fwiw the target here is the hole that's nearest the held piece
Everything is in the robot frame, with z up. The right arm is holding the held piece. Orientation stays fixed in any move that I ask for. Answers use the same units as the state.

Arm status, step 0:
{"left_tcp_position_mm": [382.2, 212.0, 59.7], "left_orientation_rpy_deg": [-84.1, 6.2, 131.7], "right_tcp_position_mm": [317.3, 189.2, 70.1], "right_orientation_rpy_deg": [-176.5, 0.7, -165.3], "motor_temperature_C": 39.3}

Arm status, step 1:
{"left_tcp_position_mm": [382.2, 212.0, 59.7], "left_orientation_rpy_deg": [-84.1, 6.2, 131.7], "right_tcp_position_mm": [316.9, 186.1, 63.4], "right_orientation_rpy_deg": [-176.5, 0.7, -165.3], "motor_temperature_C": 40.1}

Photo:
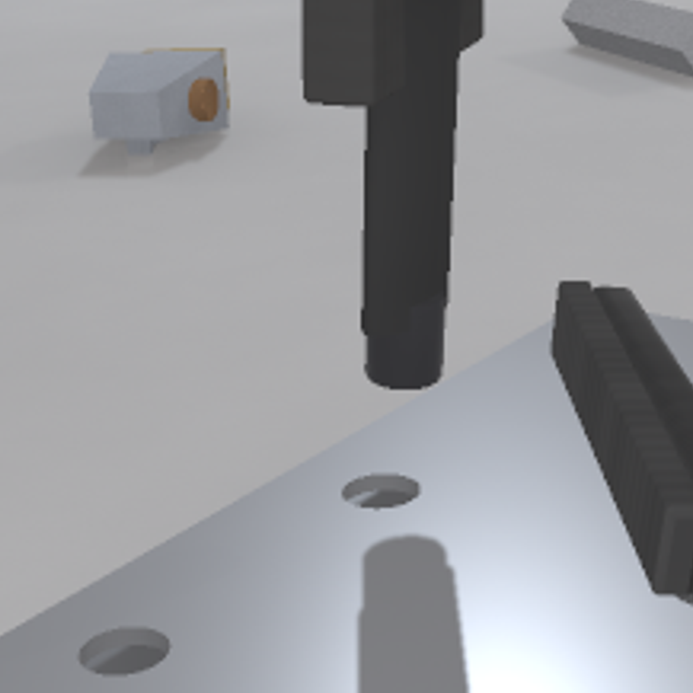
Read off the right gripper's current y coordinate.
186.1
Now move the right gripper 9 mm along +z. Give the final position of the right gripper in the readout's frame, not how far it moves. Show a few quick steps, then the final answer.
Now at [316.9, 186.1, 63.4]
Move by [0.0, 0.0, 9.0]
x: 316.9 + 0.0 = 316.9
y: 186.1 + 0.0 = 186.1
z: 63.4 + 9.0 = 72.4
=> [316.9, 186.1, 72.4]
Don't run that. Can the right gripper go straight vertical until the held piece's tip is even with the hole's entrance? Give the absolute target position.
[316.9, 186.1, 48.2]
